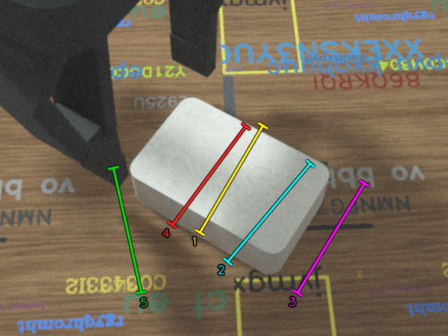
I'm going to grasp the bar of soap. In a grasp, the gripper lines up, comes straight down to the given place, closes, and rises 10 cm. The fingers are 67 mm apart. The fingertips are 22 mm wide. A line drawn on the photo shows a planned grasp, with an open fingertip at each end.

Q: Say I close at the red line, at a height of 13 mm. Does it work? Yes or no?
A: Yes
